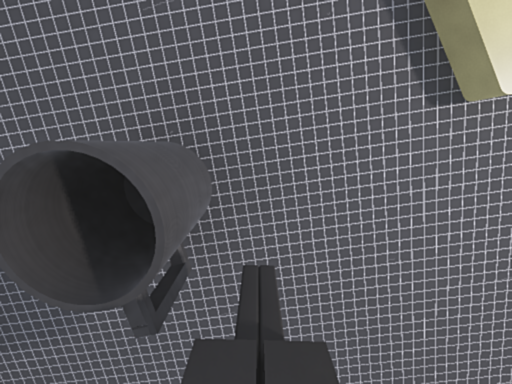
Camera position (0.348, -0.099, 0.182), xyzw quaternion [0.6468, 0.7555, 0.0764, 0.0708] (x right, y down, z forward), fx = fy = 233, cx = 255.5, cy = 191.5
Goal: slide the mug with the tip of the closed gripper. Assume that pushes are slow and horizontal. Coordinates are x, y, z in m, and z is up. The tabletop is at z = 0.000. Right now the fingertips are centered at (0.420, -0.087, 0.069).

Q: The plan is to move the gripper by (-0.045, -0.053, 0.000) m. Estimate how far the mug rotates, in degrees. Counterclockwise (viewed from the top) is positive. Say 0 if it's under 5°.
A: 27

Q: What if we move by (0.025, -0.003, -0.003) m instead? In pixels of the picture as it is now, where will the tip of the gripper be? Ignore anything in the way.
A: (247, 314)

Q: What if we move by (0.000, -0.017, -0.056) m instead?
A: (237, 235)

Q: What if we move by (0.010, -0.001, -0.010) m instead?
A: (253, 285)
